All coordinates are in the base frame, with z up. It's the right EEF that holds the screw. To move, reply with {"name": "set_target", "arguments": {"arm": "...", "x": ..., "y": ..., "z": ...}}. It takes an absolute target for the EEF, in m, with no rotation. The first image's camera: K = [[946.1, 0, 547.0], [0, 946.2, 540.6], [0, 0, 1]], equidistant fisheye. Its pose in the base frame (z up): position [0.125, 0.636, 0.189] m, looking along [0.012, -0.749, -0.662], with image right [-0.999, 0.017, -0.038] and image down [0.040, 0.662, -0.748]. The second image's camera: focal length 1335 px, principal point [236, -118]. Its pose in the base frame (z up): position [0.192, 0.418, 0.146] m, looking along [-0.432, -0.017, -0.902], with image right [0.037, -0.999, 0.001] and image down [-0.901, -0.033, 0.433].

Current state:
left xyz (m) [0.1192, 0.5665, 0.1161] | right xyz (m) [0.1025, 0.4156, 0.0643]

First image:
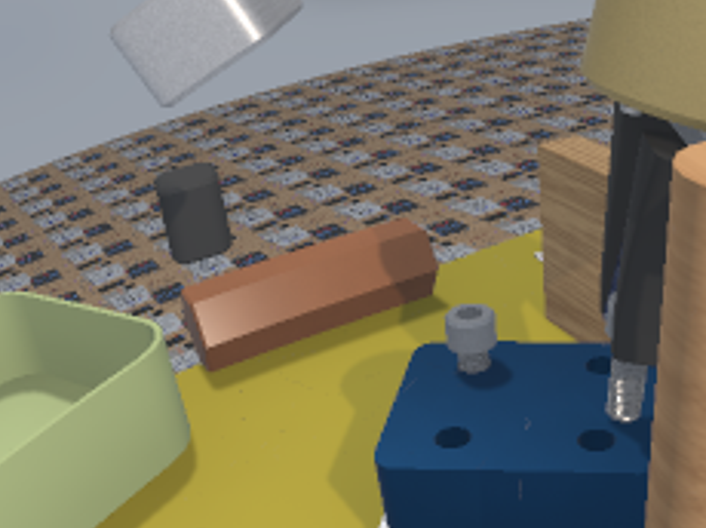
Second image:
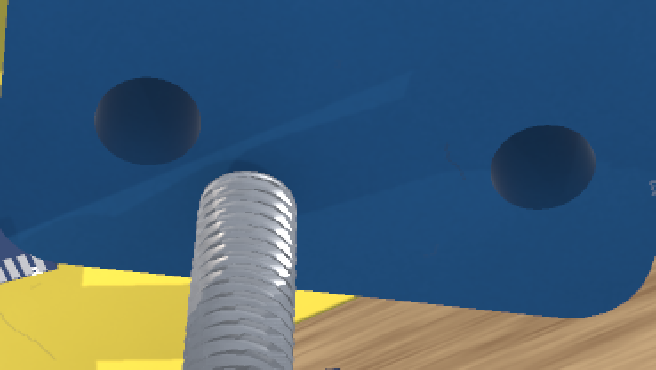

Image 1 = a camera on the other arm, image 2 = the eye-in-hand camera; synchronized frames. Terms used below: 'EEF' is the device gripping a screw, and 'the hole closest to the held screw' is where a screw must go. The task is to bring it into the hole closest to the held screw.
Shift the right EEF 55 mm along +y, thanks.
{"name": "set_target", "arguments": {"arm": "right", "x": 0.1025, "y": 0.4706, "z": 0.0643}}
